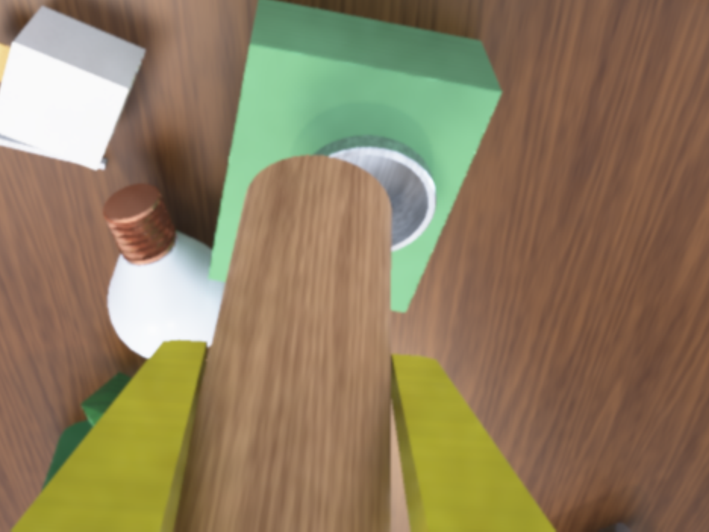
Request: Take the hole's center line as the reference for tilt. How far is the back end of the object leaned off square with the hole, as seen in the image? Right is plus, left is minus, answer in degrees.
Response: -5°
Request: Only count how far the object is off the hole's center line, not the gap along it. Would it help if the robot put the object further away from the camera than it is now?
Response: Yes
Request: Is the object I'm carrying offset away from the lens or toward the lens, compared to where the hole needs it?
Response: It's offset toward the lens.
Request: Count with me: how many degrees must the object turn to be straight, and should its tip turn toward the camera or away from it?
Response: 5 degrees, away from the camera.
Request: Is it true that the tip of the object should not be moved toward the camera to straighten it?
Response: Yes
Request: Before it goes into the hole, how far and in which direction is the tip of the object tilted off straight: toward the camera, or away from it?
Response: 5° toward the camera
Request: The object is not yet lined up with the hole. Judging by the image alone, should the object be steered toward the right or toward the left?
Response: Toward the right
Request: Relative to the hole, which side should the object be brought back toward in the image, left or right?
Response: Right
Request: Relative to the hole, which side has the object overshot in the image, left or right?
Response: Left
